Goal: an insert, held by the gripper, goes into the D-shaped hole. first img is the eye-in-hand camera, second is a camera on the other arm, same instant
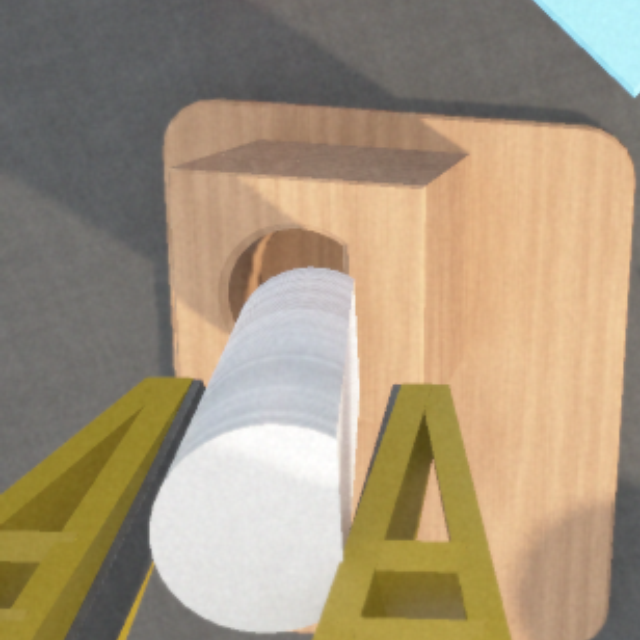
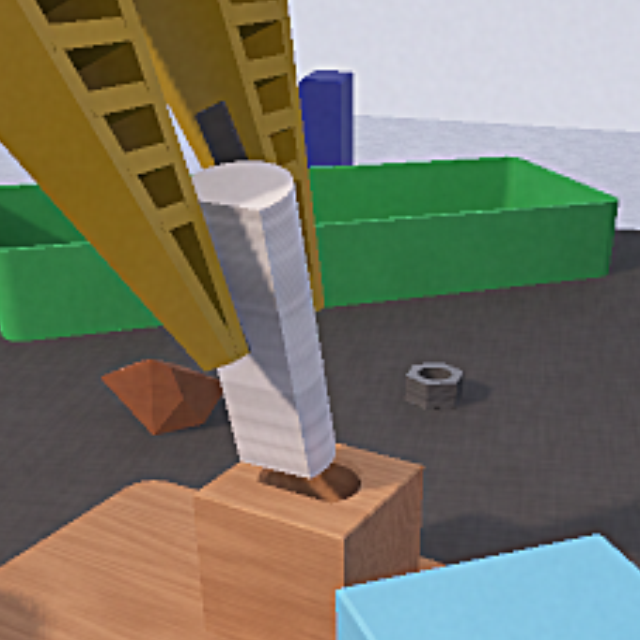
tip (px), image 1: (313, 337)
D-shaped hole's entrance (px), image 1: (298, 301)
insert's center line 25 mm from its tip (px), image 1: (298, 410)
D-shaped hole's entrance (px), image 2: (311, 478)
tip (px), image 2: (288, 452)
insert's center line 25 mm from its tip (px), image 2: (264, 339)
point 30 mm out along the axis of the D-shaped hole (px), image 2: (308, 329)
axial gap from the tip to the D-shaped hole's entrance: 6.6 mm
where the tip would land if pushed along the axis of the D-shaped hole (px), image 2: (289, 484)
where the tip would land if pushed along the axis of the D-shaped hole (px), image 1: (329, 322)
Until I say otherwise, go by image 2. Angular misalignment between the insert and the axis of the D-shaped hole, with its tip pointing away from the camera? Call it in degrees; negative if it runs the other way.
+12
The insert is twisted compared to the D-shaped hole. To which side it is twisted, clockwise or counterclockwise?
Counterclockwise
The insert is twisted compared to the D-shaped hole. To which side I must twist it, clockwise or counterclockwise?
Clockwise
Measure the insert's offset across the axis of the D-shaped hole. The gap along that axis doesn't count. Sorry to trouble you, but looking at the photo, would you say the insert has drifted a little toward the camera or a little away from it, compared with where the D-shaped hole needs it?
toward
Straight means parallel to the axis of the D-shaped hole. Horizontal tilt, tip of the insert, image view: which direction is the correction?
Left
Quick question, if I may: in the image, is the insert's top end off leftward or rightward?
It is off 7° leftward.
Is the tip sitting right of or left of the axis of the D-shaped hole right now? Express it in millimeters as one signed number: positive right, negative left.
-4.3
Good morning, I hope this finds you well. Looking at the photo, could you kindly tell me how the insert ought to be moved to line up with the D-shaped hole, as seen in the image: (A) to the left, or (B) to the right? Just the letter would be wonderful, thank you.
B
